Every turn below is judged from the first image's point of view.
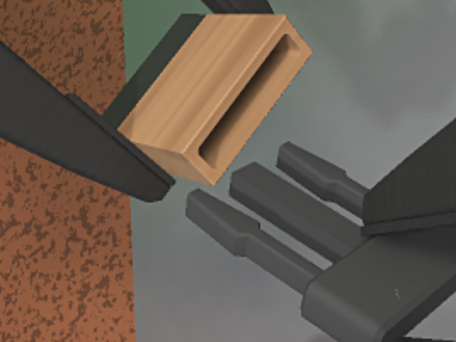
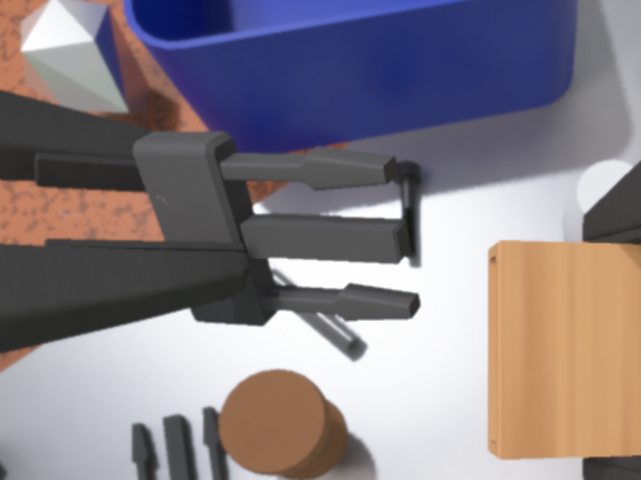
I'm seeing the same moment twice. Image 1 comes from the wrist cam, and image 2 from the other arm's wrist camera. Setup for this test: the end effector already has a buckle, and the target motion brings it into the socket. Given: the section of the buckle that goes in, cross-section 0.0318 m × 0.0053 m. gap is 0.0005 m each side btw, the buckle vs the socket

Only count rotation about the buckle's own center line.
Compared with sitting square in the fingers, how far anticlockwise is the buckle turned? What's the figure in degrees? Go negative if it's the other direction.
30
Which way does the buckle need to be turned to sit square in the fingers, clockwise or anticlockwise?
Clockwise
